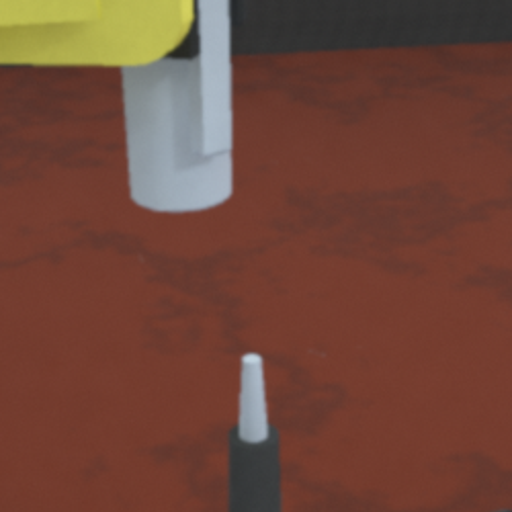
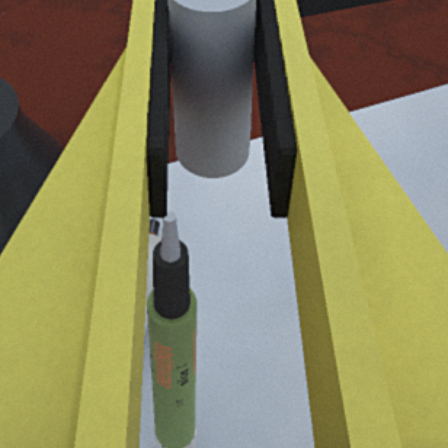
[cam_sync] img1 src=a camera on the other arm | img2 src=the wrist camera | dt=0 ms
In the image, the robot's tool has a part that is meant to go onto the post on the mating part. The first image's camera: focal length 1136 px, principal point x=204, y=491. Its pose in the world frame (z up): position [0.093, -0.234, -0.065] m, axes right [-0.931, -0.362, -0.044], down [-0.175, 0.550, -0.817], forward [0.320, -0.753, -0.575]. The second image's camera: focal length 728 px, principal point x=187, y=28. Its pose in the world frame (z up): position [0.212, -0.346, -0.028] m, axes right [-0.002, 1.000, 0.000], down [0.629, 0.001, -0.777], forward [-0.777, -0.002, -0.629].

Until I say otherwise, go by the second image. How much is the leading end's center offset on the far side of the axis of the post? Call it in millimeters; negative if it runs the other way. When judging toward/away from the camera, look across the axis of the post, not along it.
-5.1
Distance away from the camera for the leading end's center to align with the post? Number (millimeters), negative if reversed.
5.1
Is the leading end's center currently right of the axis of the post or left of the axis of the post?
right
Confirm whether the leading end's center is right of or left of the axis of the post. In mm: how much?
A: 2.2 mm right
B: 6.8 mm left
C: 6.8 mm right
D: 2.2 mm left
C
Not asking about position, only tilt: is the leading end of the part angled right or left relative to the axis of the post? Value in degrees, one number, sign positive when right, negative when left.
1
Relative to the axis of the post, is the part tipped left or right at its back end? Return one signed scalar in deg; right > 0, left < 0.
-1
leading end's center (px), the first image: x=181, y=194
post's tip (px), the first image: x=251, y=358
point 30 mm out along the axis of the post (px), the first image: x=245, y=110
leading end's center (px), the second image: x=212, y=150
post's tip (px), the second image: x=169, y=216
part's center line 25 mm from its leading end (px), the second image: x=212, y=17
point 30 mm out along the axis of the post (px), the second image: x=166, y=90
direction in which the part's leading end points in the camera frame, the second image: [0.03, 0.78, 0.63]
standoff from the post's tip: 22.7 mm
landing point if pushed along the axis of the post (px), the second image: x=209, y=242
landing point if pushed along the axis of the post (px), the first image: x=192, y=379
